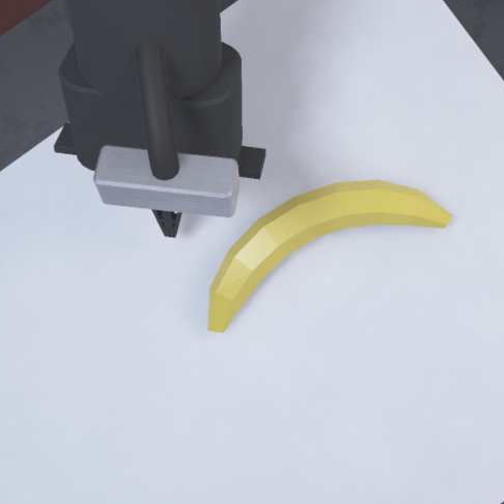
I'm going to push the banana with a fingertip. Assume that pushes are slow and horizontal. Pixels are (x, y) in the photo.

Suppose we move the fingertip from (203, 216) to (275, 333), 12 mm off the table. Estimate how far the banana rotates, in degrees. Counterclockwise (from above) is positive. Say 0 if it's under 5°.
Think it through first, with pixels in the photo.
In the photo, it goes mostly down.
The center of mass is at (311, 231).
The push's line passes left of the center of mass.
Pushing down, left of the center of mass, turns it counterclockwise.
Answer: 34
